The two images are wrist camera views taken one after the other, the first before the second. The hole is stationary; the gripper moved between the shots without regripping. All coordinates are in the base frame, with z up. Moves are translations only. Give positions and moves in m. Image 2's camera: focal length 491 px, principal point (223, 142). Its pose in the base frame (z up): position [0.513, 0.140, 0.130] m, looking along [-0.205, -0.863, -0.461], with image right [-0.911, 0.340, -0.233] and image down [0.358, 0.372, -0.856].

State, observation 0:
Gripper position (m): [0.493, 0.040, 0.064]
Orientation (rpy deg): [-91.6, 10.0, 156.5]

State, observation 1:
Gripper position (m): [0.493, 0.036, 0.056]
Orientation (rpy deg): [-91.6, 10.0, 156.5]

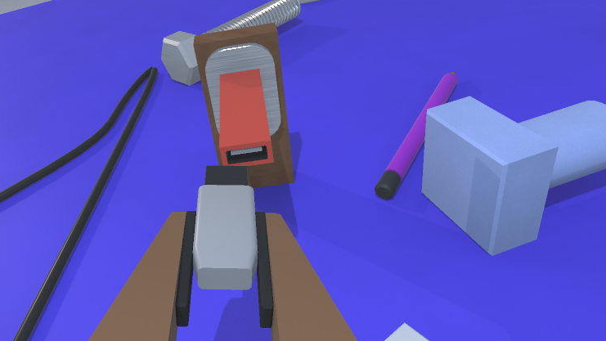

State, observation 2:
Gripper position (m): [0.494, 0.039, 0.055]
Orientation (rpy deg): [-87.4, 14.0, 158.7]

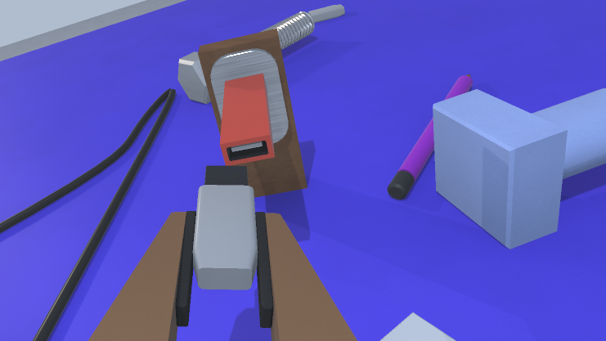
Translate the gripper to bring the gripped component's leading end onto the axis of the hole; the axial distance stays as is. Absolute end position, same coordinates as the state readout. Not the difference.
[0.488, 0.041, 0.055]
